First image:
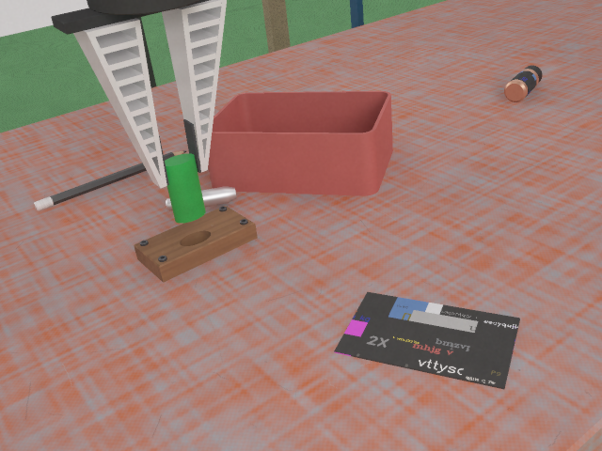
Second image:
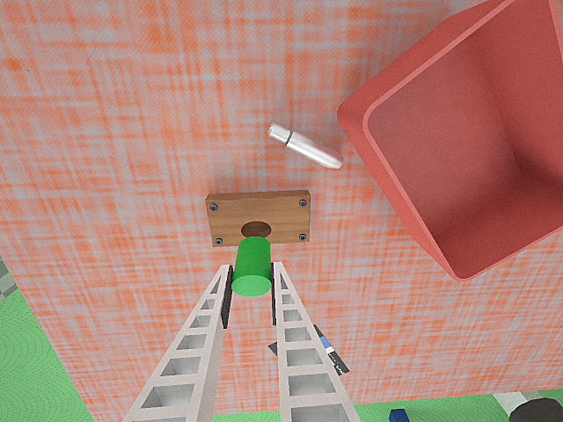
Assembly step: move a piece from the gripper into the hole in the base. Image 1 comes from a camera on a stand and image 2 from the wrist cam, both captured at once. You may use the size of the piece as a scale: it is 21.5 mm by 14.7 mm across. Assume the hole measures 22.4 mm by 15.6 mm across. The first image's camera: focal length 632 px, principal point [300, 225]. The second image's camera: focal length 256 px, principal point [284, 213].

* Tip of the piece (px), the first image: [190, 216]
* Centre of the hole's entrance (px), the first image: [195, 238]
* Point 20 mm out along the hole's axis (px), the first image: [189, 212]
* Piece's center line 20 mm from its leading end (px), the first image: [184, 188]
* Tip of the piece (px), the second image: [254, 245]
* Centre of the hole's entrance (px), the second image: [256, 230]
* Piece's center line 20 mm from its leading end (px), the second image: [253, 263]
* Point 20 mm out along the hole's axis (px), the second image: [255, 244]
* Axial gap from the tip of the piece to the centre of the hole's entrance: 1.83 cm
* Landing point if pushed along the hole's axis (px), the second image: [255, 232]
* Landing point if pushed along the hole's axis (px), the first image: [195, 239]
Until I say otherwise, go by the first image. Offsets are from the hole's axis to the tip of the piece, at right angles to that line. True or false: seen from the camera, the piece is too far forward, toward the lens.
True
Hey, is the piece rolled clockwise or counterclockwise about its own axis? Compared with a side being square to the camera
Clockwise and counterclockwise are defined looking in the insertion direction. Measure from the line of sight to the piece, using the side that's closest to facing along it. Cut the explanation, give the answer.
Counterclockwise
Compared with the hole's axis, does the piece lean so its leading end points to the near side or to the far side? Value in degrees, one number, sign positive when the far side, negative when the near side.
0.0
